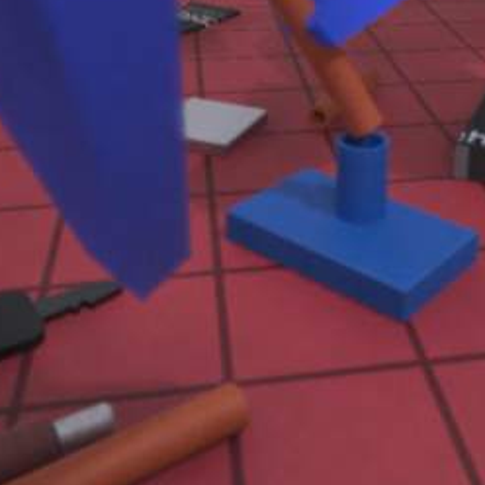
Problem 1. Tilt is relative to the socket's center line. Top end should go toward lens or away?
toward
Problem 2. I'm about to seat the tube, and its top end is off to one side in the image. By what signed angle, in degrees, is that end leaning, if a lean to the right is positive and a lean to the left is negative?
-31.8°
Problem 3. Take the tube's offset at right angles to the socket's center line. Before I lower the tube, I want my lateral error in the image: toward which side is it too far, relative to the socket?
The right.
